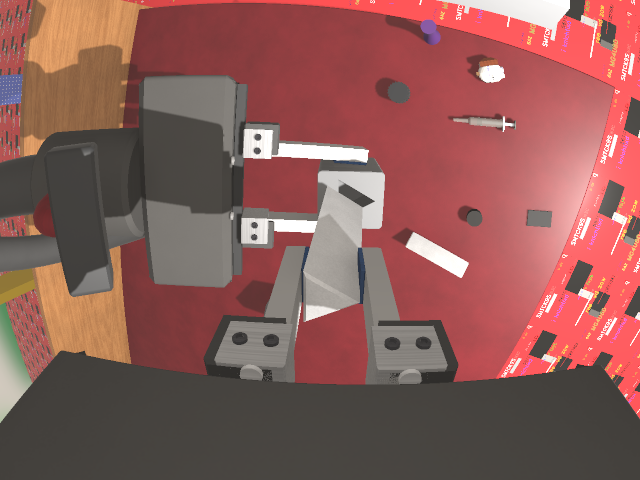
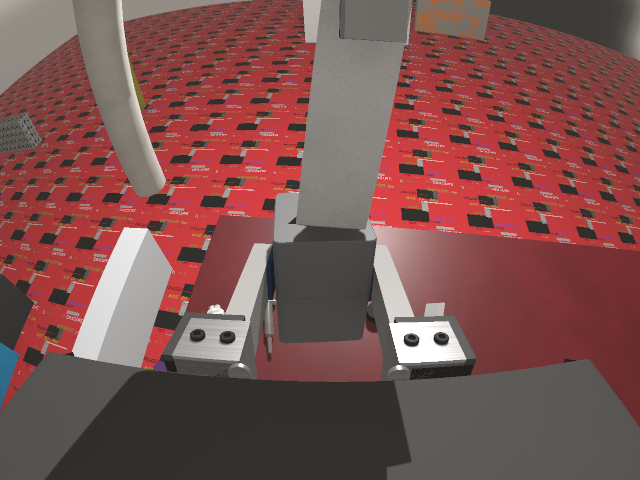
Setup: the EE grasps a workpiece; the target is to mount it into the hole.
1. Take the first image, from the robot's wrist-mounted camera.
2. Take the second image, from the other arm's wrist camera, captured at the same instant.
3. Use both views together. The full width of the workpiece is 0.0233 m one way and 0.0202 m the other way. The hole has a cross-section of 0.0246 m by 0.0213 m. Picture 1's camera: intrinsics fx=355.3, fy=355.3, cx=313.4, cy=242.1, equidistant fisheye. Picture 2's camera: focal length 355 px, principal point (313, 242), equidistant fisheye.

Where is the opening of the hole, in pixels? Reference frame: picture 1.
(350, 200)
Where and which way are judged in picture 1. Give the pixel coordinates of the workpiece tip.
(338, 204)
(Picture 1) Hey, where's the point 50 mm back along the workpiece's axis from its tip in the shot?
(331, 248)
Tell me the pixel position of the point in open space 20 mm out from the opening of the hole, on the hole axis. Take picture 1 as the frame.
(352, 211)
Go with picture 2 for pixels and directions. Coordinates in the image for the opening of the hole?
(321, 213)
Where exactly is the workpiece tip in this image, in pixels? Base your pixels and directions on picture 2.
(329, 218)
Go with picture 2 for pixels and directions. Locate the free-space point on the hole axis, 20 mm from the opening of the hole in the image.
(322, 162)
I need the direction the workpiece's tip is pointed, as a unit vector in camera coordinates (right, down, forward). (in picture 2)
[-0.11, 0.80, 0.59]
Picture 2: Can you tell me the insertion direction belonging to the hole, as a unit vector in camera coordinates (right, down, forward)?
[-0.02, 0.84, 0.54]
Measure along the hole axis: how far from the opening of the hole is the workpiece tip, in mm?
1.7 mm
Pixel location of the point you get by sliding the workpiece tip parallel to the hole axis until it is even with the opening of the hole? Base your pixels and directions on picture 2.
(328, 222)
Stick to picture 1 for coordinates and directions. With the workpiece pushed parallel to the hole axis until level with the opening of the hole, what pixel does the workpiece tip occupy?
(338, 204)
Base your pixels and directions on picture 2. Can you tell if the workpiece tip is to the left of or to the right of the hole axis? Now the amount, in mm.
right, 2.9 mm
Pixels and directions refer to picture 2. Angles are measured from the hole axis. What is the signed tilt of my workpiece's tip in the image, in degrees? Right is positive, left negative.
-6°
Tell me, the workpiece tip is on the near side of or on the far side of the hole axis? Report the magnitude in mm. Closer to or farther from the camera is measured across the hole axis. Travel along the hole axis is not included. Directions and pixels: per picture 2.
near side, 6.4 mm
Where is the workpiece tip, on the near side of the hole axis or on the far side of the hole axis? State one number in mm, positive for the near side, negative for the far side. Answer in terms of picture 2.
6.4
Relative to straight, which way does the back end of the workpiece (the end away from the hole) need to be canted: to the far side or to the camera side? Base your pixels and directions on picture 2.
Far side
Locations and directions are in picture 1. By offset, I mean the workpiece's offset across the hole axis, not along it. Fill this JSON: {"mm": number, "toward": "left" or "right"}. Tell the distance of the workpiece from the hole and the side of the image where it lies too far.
{"mm": 6.9, "toward": "left"}
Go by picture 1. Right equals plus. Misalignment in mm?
-6.9 mm
